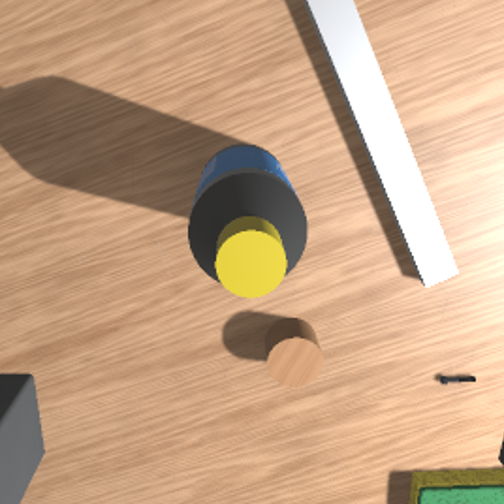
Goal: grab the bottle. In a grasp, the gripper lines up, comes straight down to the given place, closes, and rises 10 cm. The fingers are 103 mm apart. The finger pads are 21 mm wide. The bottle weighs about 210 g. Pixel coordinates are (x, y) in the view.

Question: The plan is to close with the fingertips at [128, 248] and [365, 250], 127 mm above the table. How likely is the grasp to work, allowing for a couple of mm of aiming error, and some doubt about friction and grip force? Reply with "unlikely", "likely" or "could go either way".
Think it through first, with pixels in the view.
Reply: Way in: clear.
The fingers overlap it by 24 mm from their tips.
Width at the pads: 27 mm
Once gripped, the pads press on it head-on.
Weight: about 210 g
Center of mass: [245, 211], 1 mm horizontally from the middle of where it's gripped
The pads can hold that.
Answer: likely
